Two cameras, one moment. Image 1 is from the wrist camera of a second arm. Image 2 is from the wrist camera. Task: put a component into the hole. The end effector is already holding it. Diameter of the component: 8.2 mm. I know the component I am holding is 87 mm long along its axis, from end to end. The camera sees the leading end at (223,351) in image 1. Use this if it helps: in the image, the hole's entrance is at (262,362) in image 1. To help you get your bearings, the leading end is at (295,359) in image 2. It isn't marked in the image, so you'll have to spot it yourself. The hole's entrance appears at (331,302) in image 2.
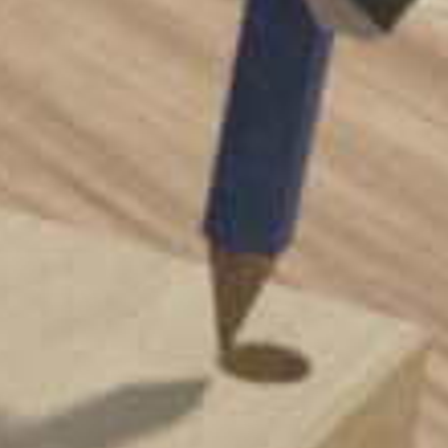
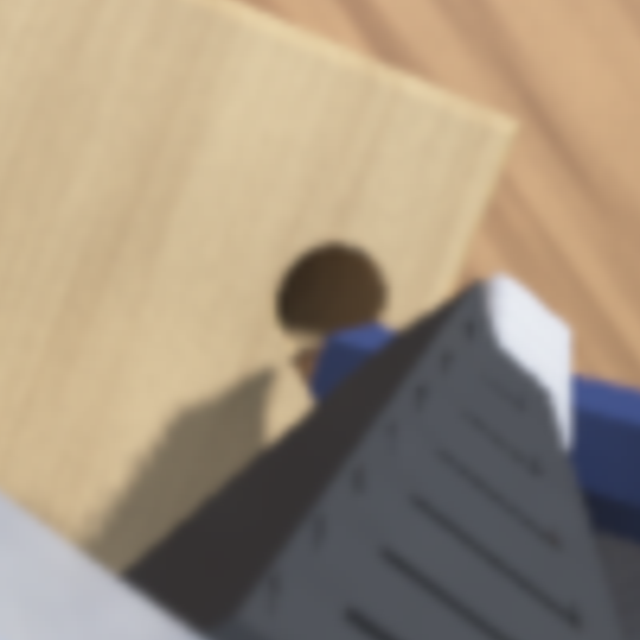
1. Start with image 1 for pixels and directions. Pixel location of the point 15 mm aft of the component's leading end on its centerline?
(255,191)
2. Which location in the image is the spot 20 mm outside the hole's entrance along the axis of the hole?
(288,155)
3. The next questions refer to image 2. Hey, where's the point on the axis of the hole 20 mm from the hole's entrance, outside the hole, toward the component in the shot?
(444,367)
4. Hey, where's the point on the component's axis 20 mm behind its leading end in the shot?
(426,401)
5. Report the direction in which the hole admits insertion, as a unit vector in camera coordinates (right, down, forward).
[-0.48, -0.03, 0.88]
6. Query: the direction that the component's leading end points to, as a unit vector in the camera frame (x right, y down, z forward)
[-0.54, 0.07, 0.84]
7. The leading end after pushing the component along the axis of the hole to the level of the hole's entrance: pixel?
(284,351)
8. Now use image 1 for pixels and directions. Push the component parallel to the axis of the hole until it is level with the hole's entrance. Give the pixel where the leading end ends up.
(220,374)
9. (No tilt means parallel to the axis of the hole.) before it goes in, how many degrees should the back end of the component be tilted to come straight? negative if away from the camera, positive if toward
+6°
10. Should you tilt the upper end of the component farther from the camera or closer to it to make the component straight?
closer
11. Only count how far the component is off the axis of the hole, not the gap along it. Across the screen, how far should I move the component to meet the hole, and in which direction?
3.6 mm to the right
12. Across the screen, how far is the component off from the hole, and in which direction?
3.6 mm to the left
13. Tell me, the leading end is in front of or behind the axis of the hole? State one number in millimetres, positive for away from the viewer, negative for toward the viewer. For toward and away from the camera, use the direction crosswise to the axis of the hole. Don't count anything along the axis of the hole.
-3.5
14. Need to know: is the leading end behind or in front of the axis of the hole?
In front
